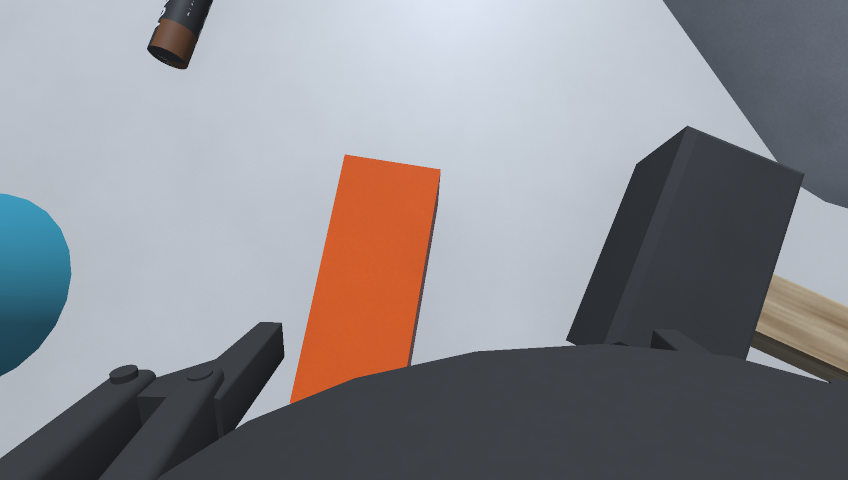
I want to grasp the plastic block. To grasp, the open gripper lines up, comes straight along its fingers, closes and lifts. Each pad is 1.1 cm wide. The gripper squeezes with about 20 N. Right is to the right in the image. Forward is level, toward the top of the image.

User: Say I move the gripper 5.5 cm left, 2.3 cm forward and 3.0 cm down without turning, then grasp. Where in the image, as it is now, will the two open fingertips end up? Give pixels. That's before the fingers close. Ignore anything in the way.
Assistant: (165, 268) and (441, 273)

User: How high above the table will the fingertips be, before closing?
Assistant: 2.5 cm

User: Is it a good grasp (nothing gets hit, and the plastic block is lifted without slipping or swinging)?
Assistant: Yes
